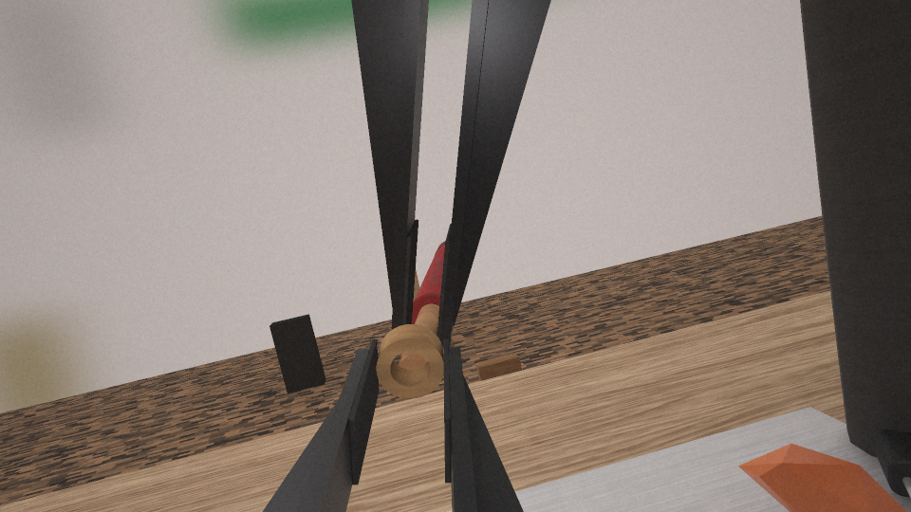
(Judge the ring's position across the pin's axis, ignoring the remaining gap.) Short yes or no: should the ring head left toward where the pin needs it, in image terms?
No
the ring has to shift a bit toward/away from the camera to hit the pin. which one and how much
away, 7.1 mm
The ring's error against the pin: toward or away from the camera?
Toward
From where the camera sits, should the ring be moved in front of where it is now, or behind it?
behind
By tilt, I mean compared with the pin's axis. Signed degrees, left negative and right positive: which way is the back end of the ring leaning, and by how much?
+8.1°
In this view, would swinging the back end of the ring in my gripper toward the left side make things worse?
No
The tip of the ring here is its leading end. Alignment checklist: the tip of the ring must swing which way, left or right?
right
